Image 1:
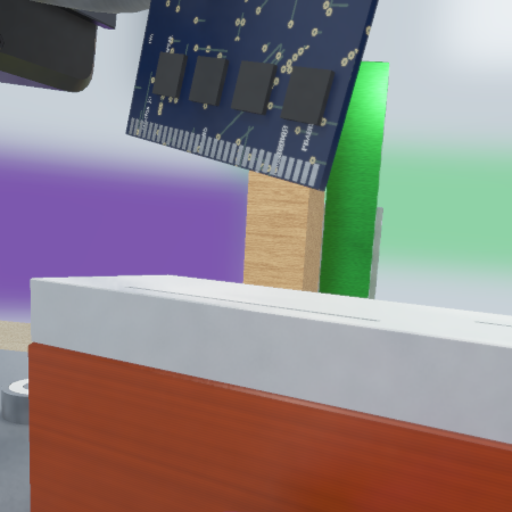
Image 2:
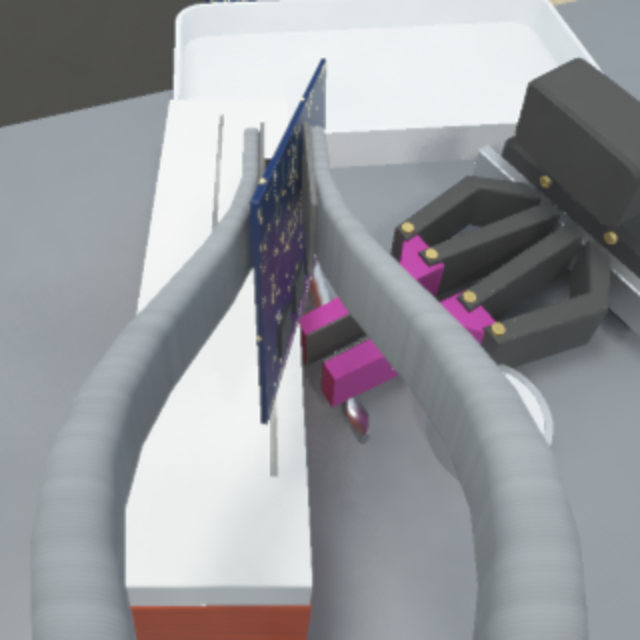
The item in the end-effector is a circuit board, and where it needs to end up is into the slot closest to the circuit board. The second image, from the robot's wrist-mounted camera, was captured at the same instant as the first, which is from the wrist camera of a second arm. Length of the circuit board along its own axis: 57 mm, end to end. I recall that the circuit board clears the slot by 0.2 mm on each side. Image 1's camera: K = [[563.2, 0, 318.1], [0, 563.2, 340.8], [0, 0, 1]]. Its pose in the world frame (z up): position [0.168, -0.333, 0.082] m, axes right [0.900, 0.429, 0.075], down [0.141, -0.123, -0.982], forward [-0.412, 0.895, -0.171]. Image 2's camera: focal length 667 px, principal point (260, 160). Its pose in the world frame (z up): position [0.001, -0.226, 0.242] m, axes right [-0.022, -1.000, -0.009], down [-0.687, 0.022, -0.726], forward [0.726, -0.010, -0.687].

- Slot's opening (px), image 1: (239, 302)
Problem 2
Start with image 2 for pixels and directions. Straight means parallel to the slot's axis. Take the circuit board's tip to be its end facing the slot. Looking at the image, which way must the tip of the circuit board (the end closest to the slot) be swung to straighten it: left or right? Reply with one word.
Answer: left
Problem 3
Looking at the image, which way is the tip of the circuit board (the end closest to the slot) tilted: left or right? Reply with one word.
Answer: right
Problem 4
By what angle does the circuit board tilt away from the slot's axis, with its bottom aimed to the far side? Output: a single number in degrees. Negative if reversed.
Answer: -13
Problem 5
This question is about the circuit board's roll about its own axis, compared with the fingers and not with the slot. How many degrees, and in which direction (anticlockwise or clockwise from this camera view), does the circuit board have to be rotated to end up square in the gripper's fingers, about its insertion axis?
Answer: 15°, anticlockwise
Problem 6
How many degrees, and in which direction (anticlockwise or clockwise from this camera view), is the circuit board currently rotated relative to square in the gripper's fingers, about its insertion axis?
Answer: 15°, clockwise
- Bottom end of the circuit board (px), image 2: (296, 319)
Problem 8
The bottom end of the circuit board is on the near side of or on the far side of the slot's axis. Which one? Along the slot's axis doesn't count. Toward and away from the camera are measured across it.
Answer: Near side
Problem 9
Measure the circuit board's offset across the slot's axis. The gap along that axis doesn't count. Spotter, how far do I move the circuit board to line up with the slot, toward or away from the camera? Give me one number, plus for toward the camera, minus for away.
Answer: -4.9 mm
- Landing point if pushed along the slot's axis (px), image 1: (202, 300)
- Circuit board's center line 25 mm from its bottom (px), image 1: (238, 26)
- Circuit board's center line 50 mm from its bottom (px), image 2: (295, 147)
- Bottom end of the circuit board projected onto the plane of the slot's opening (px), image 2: (293, 377)
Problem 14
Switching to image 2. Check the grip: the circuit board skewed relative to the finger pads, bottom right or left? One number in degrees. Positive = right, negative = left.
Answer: 2
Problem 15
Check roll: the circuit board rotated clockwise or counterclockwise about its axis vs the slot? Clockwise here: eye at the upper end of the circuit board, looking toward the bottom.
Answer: Clockwise
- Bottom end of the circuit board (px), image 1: (208, 158)
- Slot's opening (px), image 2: (272, 360)
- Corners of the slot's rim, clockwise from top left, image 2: (268, 271), (274, 271), (278, 473), (270, 473)
